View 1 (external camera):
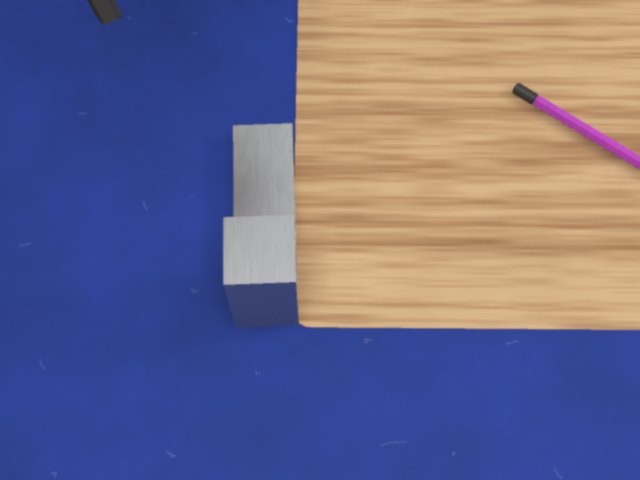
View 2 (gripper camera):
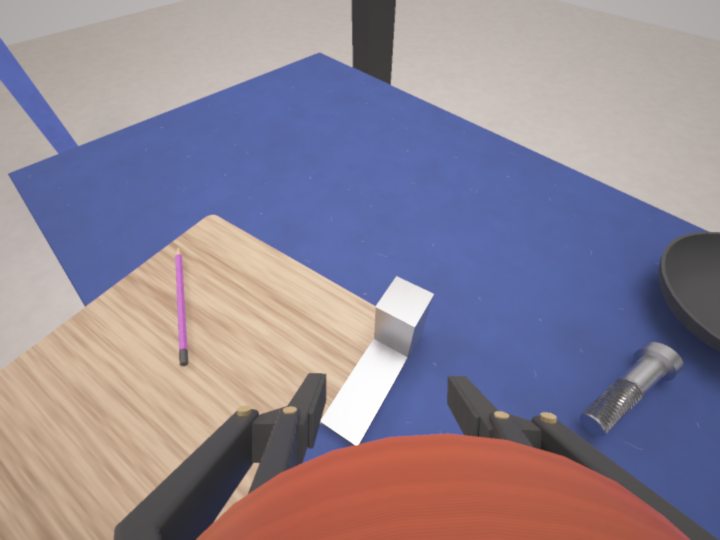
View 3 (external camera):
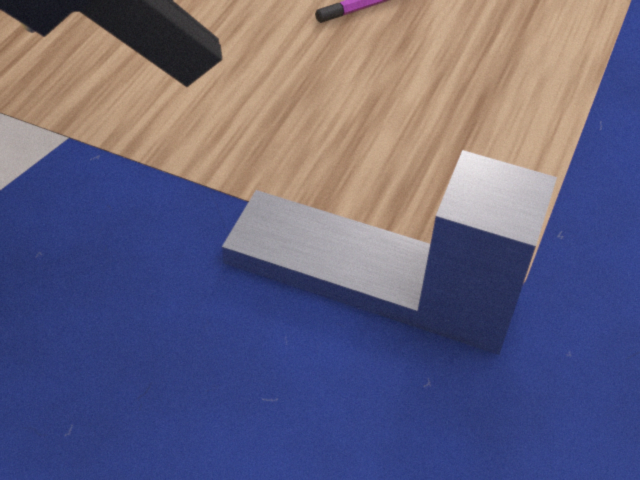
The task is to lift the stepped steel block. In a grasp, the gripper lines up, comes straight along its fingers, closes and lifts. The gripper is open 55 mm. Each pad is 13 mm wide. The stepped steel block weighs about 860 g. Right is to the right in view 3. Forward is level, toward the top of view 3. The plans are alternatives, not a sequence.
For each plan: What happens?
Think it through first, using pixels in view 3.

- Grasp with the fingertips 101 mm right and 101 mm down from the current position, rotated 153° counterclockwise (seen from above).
Open fingertips: (473, 285) and (502, 178)
Their height above the table: 43 mm
Way in: clear.
The fingers overlap it by 30 mm from their tips.
Width at the pads: 33 mm
Once gripped, the pads press on it head-on.
Weight: about 860 g
Center of mass: (436, 256)
The pads can hold that.
Answer: It's held firmly, and lifts cleanly.

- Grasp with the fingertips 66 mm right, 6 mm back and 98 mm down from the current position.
Open fingertips: (382, 179) and (414, 294)
Their height above the table: 46 mm
Way in: clear.
Between the pads: nothing. They close 5 mm to the side of it.
Answer: The fingers miss it, and close on air.

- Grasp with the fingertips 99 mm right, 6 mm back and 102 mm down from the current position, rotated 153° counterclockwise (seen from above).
Open fingertips: (469, 300) and (499, 191)
Their height above the table: 41 mm
Way in: clear.
The fingers overlap it by 31 mm from their tips.
Width at the pads: 34 mm
Once gripped, the pads press on it head-on.
Weight: about 860 g
Center of mass: (436, 256)
The pads can hold that.
Answer: It's held firmly, and lifts cleanly.

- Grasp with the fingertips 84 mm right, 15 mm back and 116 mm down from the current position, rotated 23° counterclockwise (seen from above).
Open fingertips: (399, 235) and (489, 337)
Their height above the table: 27 mm
Way in: clear.
The fingers overlap it by 17 mm from their tips.
They meet a corner or a slope.
That's too steep for friction to hold.
Answer: It slips out as the fingers close.

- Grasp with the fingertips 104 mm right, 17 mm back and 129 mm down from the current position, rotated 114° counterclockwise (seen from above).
Open fingertips: (432, 342) and (543, 281)
Their height above the table: 15 mm
Way in: clear.
The fingers overlap it by 25 mm from their tips.
They meet a corner or a slope.
That's too steep for friction to hold.
Answer: It slips out as the fingers close.
